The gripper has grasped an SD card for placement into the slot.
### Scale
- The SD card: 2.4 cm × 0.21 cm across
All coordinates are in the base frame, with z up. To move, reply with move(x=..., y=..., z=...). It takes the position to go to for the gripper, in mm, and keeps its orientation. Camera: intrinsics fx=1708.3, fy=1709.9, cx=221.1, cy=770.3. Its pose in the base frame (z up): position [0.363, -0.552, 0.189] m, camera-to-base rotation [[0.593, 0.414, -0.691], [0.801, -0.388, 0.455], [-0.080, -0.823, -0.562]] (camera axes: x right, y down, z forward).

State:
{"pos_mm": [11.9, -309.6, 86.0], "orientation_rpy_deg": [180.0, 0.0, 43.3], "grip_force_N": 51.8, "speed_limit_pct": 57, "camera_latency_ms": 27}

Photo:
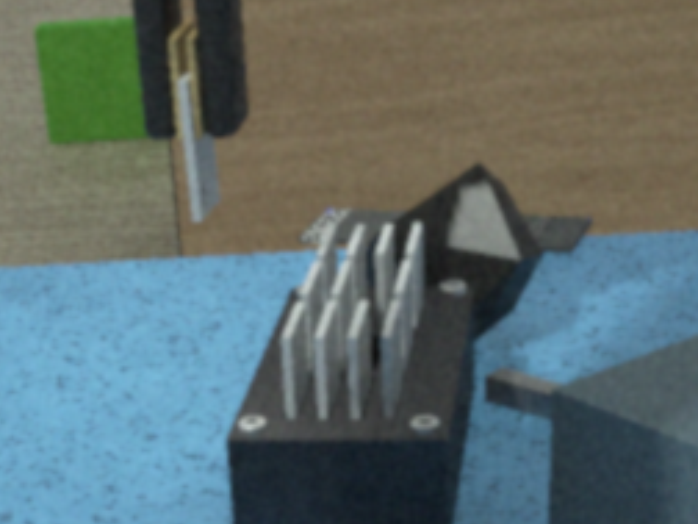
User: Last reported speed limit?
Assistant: 57%
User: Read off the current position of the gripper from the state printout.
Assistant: [11.9, -309.6, 86.0]
